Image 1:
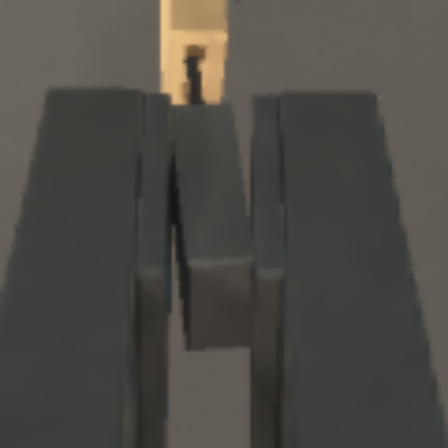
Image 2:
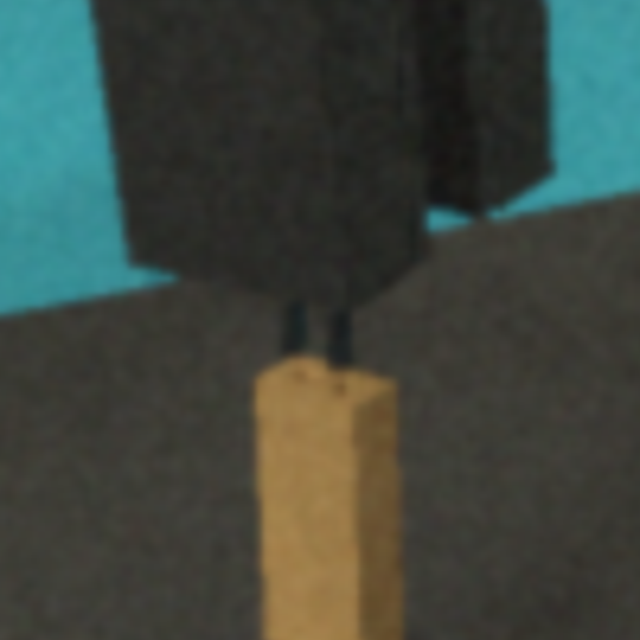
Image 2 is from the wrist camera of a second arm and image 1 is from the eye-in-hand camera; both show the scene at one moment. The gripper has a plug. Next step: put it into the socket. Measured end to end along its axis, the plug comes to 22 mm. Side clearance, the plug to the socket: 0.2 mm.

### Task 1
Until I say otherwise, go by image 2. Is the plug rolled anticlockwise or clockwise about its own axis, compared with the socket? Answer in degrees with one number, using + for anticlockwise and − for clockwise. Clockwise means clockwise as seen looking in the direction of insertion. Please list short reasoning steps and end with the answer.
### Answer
Across its tip, its midline runs from [287, 354] to [345, 371]
Matched to the socket, that would run from [288, 353] to [343, 372]
So it's rolled about 4° anticlockwise
Answer: 4
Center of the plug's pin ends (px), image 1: [191, 79]
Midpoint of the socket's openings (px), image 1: [194, 73]
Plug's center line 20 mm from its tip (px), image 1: [218, 288]
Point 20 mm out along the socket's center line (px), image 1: [203, 271]
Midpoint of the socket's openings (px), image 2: [325, 380]
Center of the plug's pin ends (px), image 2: [316, 362]
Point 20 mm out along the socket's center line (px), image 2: [315, 85]
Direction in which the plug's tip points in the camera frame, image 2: [-0.05, 0.97, 0.24]
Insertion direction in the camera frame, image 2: [0.02, 0.96, 0.27]
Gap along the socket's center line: 1.3 mm
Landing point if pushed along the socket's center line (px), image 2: [316, 380]
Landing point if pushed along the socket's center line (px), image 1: [191, 68]
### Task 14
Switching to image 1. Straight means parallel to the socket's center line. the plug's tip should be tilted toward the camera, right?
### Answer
no
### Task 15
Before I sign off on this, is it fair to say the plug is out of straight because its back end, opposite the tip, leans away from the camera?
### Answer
Yes
